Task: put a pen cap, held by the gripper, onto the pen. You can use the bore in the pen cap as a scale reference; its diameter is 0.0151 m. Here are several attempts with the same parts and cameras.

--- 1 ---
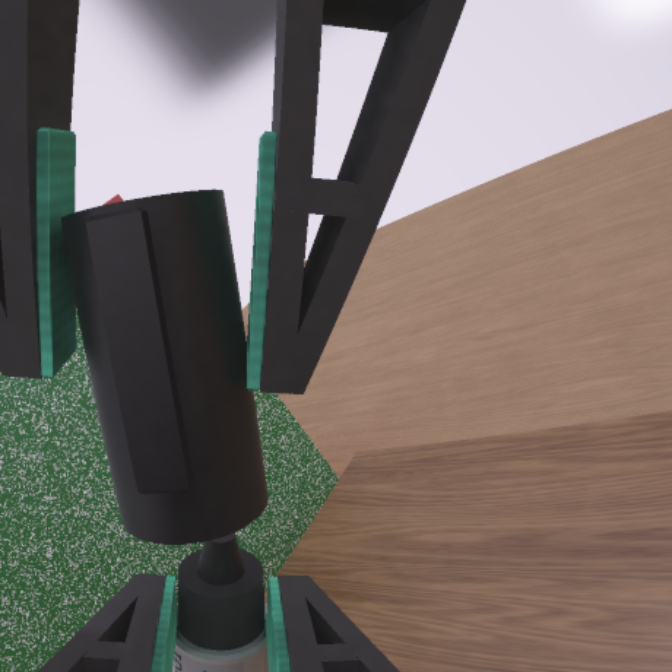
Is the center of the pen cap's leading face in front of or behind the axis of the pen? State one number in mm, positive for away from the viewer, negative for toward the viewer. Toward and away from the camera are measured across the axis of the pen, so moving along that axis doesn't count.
-7

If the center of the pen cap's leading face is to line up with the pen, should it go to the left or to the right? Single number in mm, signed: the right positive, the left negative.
3

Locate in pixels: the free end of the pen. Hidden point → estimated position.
(220, 534)

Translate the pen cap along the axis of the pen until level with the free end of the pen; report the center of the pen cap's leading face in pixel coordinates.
(196, 564)

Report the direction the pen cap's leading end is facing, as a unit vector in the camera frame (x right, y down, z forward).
[0.16, 0.95, 0.25]

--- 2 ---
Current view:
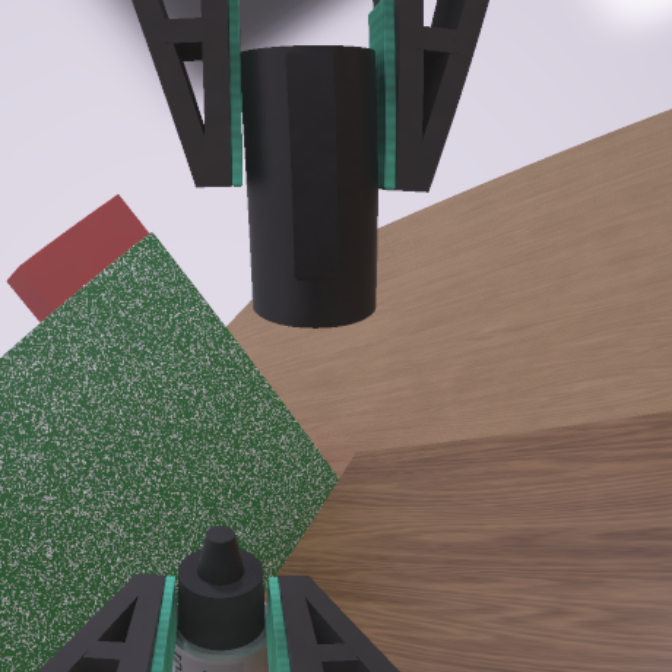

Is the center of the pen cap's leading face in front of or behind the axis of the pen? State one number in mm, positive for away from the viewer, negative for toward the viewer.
18

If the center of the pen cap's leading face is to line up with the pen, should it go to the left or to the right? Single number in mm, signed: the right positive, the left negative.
-13

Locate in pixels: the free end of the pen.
(220, 534)

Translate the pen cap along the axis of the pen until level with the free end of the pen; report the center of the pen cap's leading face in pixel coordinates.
(306, 475)

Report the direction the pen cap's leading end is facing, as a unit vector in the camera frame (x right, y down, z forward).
[0.07, 0.88, 0.46]
